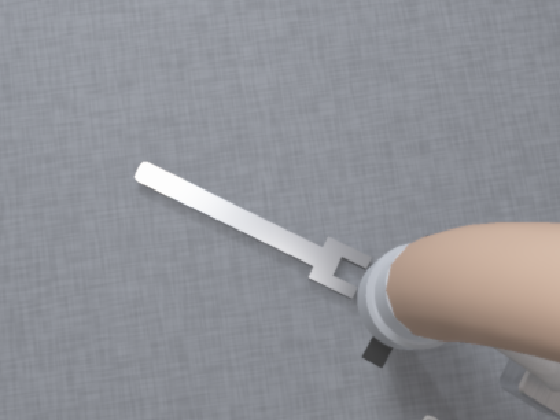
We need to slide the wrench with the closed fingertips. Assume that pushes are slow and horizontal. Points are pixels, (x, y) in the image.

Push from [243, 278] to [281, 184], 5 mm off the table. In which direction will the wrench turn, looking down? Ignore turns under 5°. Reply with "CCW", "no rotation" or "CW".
CCW
